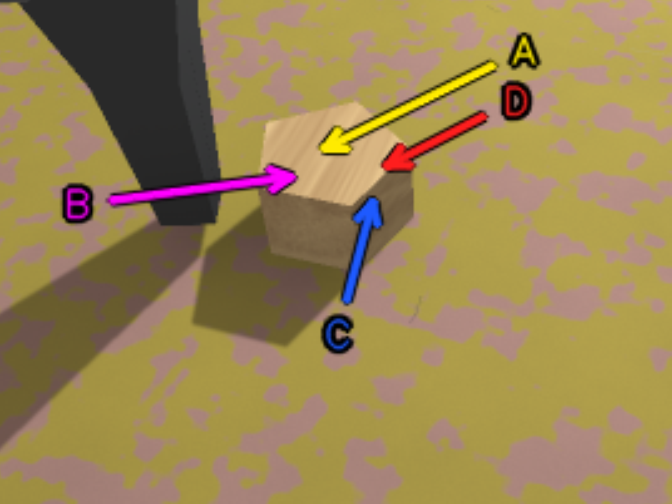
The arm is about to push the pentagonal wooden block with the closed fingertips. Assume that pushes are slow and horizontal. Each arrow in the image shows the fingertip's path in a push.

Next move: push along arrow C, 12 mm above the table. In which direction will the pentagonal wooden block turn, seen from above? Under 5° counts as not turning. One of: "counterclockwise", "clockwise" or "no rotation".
counterclockwise
